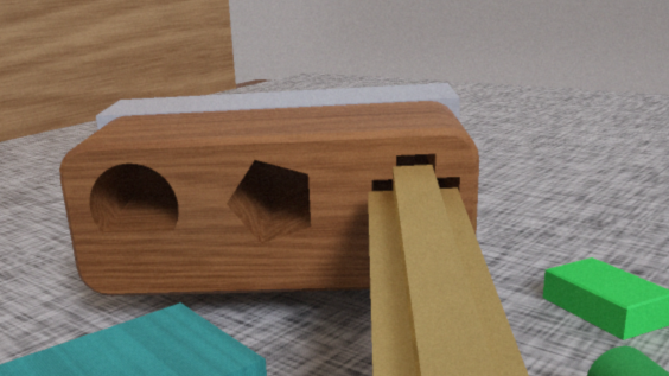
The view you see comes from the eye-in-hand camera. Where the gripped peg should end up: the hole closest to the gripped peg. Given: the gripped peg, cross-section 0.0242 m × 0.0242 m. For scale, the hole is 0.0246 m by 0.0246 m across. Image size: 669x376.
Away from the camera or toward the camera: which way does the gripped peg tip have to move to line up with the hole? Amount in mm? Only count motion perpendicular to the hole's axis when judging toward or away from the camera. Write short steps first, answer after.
Leading end at (412, 208), hole at (415, 196)
Gap along the axis ≈ 6.7 mm
Pushed straight in, it lands at (410, 200)
Its miss has a component of 2.1 px away from the camera
Scale that way ≈ 3.32 px/mm
Offset = 2.1 / 3.32 = 0.6 mm
=> Toward, 0.6 mm
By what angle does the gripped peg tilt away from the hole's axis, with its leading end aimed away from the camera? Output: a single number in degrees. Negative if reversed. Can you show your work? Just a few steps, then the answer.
Leading end at (412, 208)
50 mm back along its center line: (427, 286)
If it were straight, that would be at (433, 281)
The difference has a component of 3.2 px away from the camera
At about 4.22 px/mm, that's 3.2 / 4.22 = 0.8 mm
Its tail end leans asin(0.8 / 50) = 1° that way, so its leading end points toward the camera
=> -1
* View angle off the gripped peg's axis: 20°
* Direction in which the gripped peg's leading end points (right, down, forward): [0.10, -0.41, 0.91]
